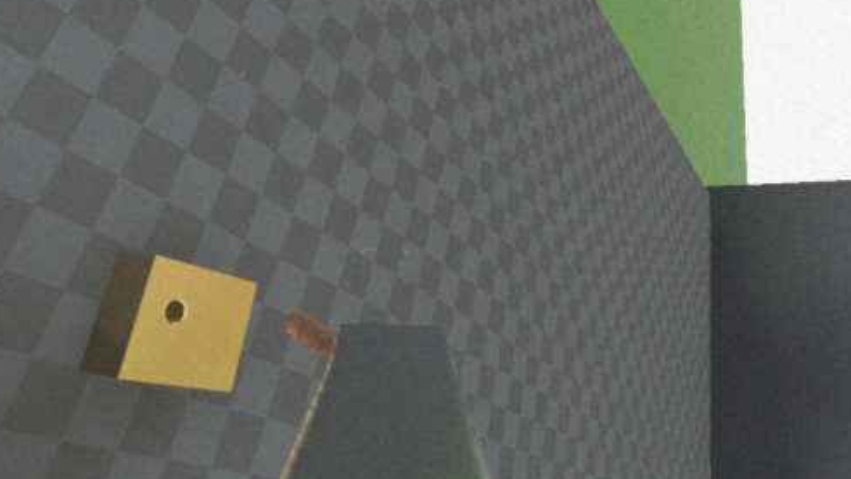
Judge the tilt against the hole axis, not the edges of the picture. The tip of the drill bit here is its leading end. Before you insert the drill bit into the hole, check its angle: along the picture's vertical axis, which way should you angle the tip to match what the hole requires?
Down
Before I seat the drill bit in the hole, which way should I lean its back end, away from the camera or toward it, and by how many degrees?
Away from the camera, by 12 degrees.
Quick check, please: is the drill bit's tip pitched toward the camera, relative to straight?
No
